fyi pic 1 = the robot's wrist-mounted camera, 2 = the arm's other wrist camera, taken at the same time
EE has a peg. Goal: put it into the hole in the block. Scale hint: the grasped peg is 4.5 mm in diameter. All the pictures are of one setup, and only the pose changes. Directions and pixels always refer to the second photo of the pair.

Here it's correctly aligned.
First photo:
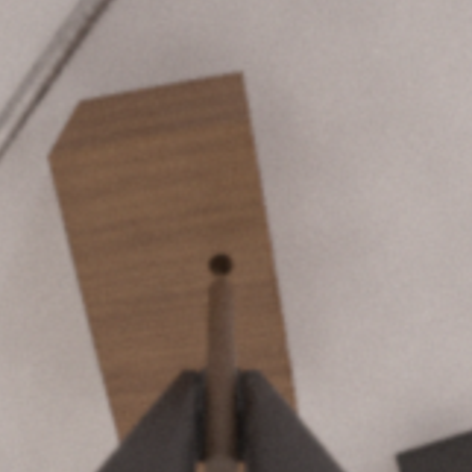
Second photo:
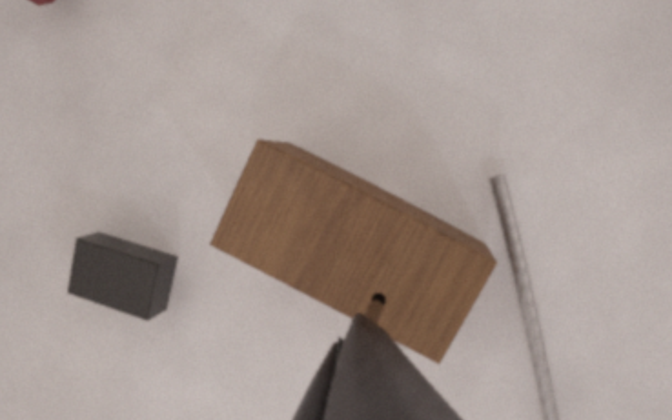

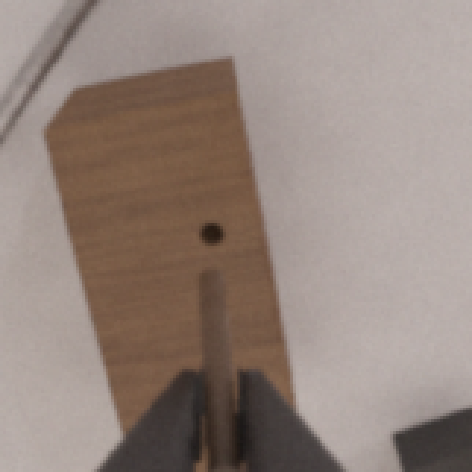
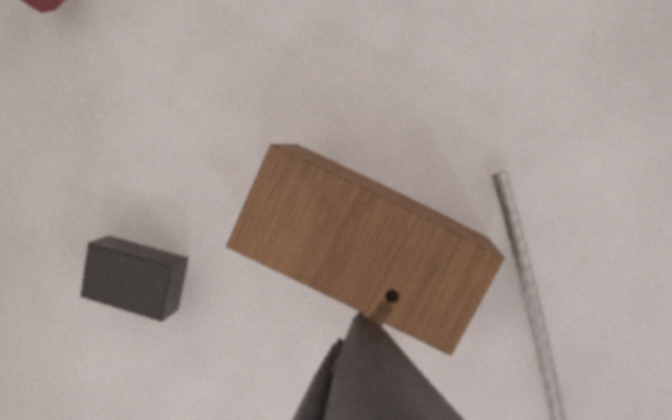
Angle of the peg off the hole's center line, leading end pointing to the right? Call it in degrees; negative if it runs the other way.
6
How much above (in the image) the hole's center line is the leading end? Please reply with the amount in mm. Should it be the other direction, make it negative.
1.0
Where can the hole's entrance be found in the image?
[392, 296]
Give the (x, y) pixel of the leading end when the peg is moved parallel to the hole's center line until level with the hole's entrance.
[387, 293]
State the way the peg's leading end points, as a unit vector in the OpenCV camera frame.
[0.19, -0.26, 0.95]
